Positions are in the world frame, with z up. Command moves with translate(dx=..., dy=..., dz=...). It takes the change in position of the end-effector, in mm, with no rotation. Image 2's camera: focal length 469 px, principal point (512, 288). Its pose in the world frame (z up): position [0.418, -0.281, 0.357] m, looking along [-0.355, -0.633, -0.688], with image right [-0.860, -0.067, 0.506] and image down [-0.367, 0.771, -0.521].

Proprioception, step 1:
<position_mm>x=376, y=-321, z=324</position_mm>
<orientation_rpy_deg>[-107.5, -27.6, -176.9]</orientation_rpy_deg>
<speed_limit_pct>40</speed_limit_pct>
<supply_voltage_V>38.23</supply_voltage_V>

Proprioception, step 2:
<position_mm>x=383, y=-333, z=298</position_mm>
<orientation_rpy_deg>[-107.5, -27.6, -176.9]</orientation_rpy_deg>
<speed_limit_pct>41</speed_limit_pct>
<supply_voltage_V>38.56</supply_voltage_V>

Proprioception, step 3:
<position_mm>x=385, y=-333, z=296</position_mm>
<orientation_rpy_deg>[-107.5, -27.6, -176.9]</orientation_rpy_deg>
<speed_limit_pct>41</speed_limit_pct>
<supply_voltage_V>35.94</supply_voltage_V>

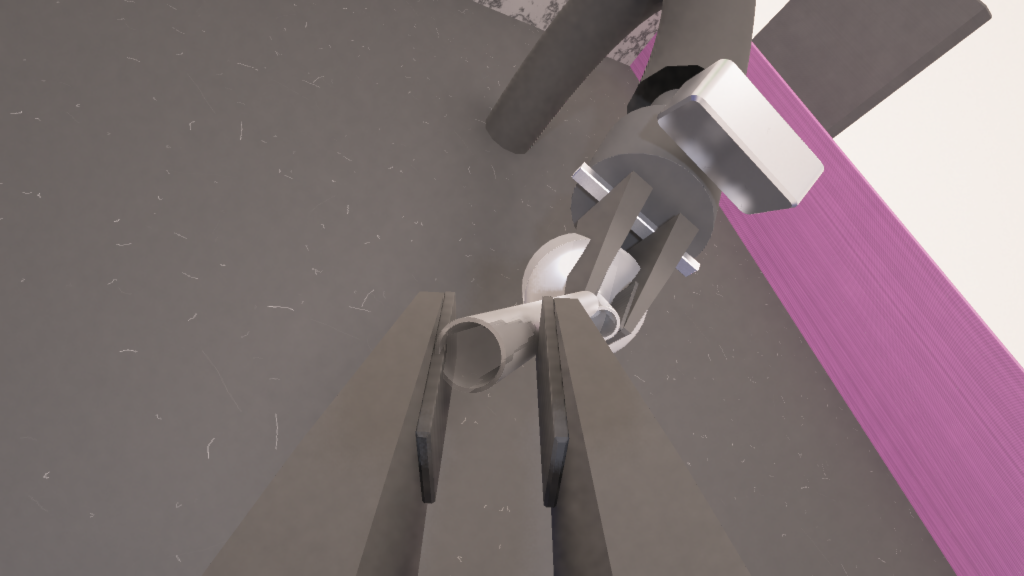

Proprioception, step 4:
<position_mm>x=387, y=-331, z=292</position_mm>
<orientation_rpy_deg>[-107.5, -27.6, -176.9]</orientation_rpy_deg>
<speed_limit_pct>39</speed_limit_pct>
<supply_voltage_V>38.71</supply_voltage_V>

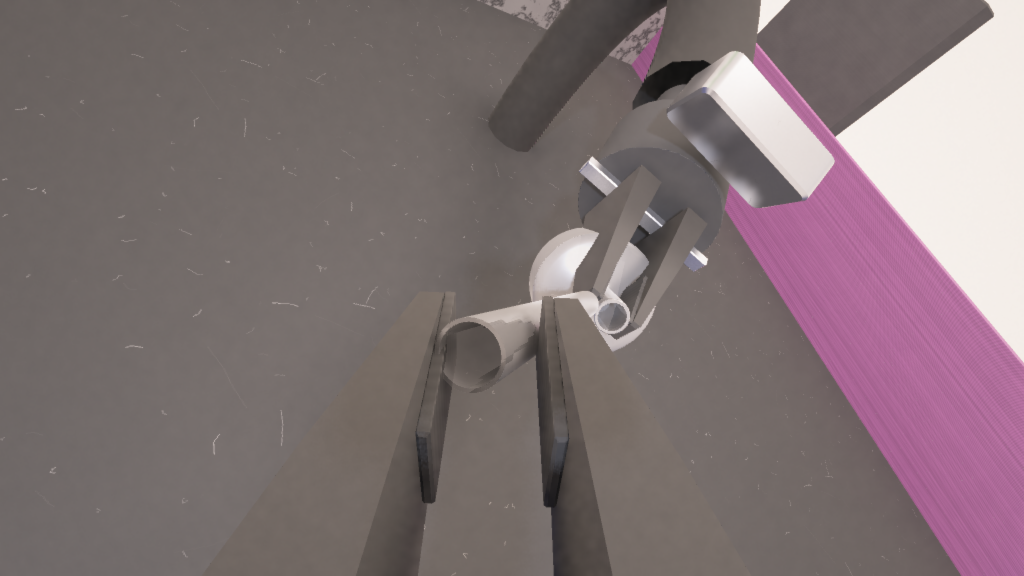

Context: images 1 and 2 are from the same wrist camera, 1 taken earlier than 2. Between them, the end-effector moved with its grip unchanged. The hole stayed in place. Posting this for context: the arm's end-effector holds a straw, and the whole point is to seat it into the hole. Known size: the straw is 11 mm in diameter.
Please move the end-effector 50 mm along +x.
translate(dx=50, dy=0, dz=0)

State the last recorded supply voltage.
38.71 V

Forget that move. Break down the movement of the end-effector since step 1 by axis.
x=11, y=-10, z=-32
